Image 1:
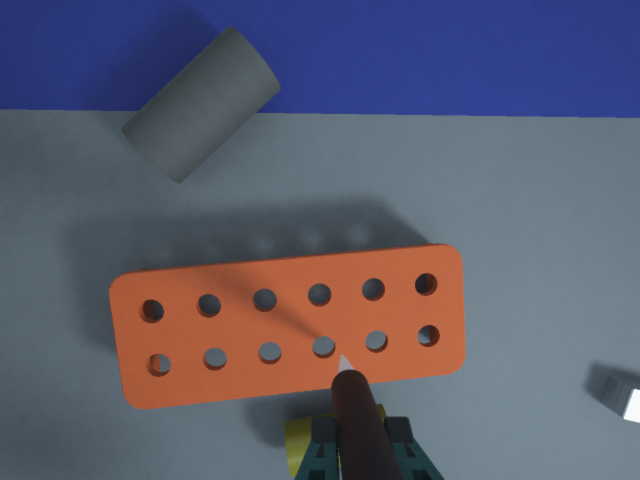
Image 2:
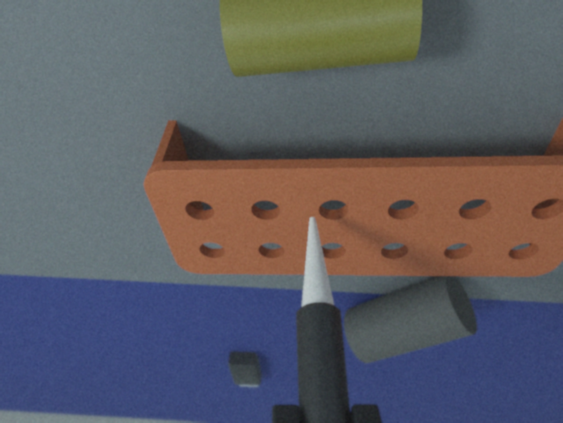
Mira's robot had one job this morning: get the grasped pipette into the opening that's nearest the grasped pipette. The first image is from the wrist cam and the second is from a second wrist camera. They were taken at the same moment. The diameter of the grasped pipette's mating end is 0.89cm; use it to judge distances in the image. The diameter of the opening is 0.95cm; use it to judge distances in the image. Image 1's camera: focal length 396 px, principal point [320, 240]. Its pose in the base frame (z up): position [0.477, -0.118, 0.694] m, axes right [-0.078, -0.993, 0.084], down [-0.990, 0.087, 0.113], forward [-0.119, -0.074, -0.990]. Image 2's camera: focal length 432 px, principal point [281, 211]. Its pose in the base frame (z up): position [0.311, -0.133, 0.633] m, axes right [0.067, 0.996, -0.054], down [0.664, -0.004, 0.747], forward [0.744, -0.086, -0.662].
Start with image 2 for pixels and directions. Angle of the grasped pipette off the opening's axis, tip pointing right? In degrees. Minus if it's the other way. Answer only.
-3

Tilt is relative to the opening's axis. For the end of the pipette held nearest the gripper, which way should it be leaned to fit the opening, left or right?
left

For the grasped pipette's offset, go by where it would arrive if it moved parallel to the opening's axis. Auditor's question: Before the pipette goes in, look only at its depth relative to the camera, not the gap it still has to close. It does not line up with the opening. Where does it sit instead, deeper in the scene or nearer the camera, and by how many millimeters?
Nearer the camera, 2.5 mm

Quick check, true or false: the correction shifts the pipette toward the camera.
False

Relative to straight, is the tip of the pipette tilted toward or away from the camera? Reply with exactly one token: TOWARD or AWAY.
TOWARD

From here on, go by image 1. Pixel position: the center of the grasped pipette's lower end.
[342, 356]

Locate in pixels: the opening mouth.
[323, 347]

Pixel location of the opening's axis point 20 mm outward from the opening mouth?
[329, 368]

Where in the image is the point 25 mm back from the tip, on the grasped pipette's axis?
[348, 381]

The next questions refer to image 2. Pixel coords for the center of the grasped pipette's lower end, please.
[312, 218]

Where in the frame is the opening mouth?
[333, 210]

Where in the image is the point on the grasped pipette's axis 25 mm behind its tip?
[317, 293]

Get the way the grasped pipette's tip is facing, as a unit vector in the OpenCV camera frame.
[-0.01, -0.81, 0.59]

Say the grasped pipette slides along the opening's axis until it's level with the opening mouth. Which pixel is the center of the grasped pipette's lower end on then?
[312, 205]

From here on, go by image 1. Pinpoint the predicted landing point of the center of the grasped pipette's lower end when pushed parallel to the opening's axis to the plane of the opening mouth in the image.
[340, 351]
